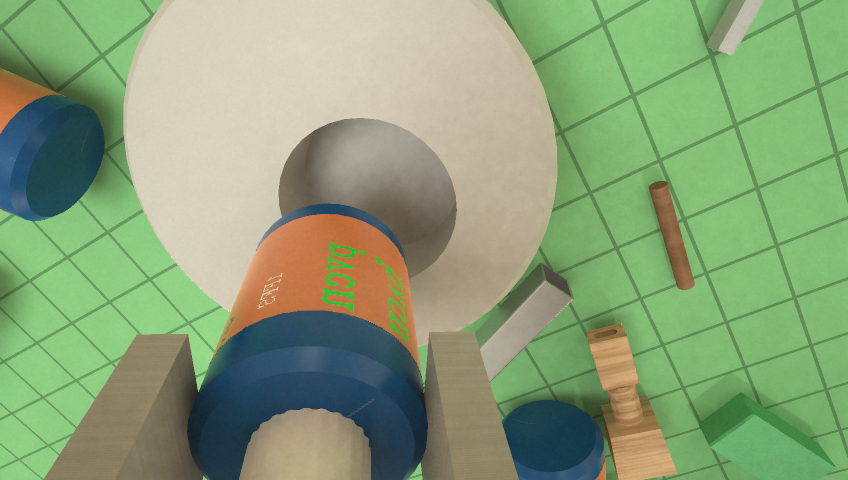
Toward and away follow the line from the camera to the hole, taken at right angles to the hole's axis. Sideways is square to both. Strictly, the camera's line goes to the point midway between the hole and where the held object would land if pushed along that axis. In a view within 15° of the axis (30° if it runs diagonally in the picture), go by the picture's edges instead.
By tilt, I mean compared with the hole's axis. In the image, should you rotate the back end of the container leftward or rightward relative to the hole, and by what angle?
Leftward, 9.9°
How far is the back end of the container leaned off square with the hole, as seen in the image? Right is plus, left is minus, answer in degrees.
9.9°
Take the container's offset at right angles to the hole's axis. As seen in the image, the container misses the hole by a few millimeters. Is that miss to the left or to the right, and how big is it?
To the left, 1 mm
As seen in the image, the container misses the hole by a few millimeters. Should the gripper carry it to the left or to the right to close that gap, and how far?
To the right, 1 mm
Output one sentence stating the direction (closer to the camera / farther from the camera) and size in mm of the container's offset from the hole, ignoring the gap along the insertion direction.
The container is 12 mm farther from the camera.
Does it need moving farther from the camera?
No.
